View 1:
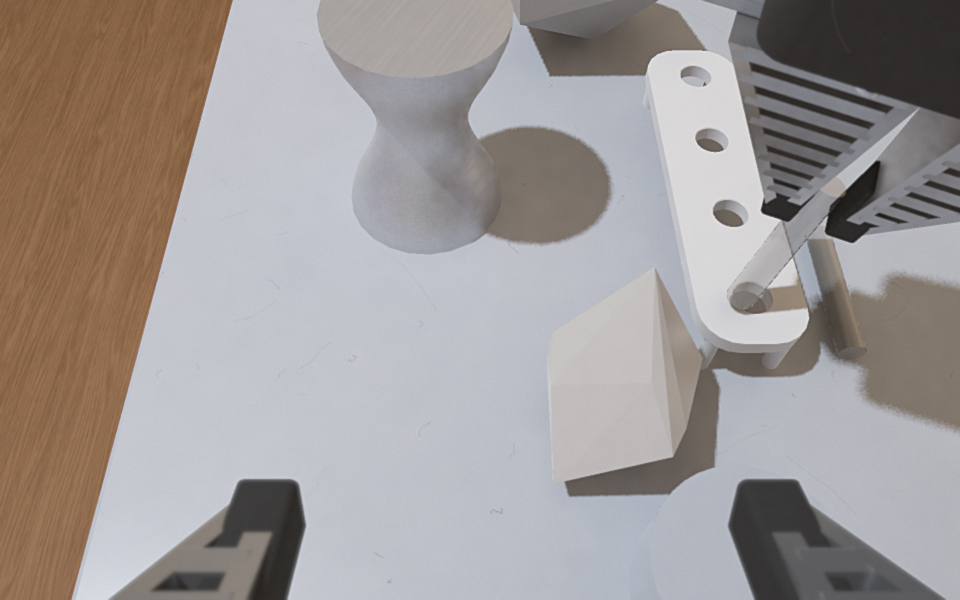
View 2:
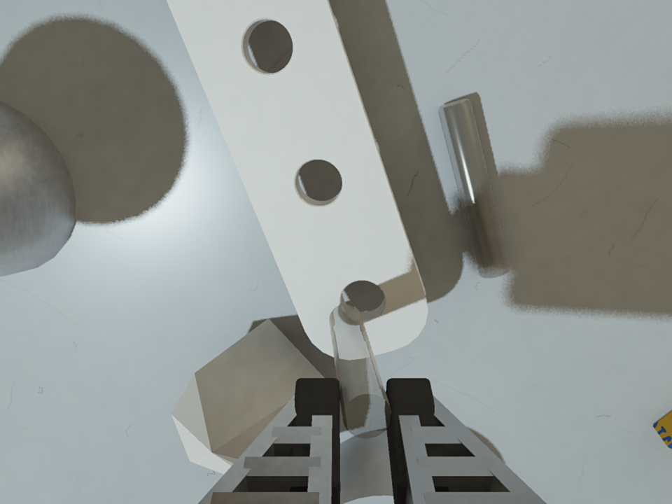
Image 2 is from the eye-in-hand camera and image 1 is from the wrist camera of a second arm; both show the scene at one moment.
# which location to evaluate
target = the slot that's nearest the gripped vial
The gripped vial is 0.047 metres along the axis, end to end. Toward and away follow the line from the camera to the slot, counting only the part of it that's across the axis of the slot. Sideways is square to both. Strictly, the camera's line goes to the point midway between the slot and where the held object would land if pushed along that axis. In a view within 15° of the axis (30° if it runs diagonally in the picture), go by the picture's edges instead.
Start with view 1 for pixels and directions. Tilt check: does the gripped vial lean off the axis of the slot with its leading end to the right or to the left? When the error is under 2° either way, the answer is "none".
Left

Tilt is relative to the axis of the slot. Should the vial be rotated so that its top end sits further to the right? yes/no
no

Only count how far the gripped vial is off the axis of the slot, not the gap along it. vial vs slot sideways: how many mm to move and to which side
3.1 mm, right

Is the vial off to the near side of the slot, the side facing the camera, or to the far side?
near

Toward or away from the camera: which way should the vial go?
Away from the camera

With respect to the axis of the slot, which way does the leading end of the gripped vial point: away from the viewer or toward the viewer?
Toward

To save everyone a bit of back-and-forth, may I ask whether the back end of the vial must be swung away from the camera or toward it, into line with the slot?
Toward
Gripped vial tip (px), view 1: x=738, y=298
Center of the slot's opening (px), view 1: x=752, y=297
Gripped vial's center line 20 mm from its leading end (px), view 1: x=773, y=255
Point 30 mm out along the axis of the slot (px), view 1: x=789, y=234
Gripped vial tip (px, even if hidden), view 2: x=345, y=318
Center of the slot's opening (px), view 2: x=362, y=301
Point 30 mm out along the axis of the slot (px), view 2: x=355, y=364
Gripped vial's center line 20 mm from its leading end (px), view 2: x=352, y=350
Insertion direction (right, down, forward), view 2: [0.09, -0.34, 0.94]
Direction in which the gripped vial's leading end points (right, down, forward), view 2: [-0.06, -0.23, 0.97]
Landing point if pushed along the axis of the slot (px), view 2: x=345, y=314
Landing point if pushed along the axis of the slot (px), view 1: x=736, y=303

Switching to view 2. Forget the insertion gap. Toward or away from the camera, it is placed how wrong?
Too far away from the camera
